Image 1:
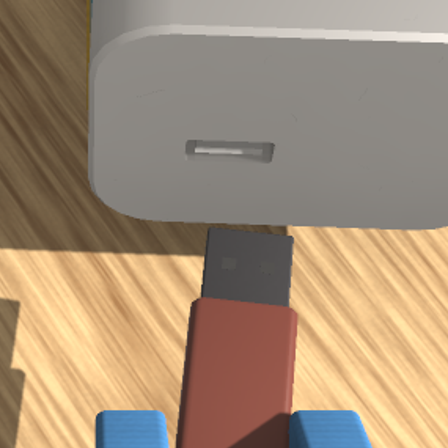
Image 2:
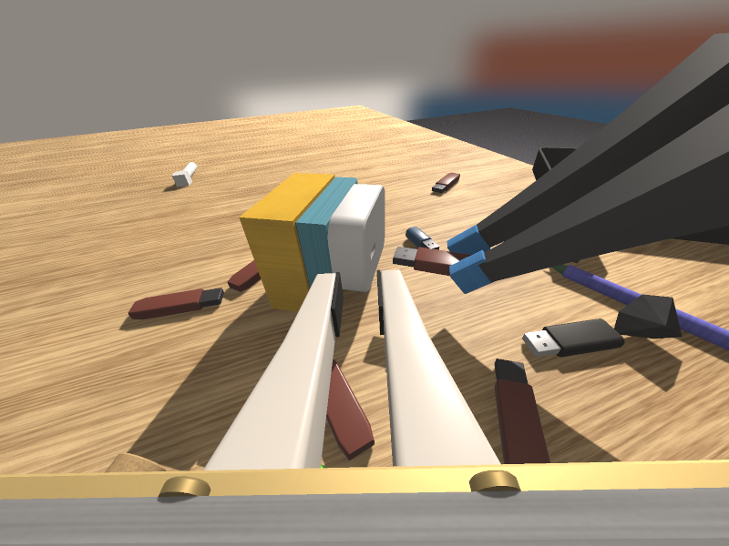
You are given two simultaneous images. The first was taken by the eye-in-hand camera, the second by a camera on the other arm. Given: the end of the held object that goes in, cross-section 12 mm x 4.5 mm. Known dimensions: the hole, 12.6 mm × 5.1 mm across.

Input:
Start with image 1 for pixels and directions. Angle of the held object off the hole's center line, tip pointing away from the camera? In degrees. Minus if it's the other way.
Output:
-1
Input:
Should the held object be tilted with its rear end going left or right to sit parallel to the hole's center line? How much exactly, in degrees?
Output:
Right, 5°
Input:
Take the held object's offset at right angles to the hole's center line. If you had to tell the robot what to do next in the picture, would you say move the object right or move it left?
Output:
I'd say move it left.
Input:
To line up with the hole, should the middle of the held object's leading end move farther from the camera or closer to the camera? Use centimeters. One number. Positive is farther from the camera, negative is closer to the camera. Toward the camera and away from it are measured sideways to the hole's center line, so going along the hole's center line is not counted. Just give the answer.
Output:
-0.4
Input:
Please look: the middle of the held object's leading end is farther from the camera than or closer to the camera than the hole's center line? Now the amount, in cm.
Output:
Farther, 0.4 cm
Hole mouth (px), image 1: [229, 151]
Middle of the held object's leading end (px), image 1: [249, 238]
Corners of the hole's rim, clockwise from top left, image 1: [186, 139], [275, 142], [271, 163], [184, 160]
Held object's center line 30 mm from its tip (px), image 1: [232, 434]
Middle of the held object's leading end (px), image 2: [395, 254]
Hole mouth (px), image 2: [373, 250]
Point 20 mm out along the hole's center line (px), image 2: [408, 254]
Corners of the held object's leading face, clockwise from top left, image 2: [397, 246], [397, 252], [392, 264], [392, 257]
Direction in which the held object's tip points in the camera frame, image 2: [-0.95, -0.17, 0.26]
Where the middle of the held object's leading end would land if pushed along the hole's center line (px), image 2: [374, 252]
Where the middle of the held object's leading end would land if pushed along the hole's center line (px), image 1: [248, 166]
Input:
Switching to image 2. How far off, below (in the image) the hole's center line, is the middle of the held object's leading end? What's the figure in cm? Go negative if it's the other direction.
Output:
0.1
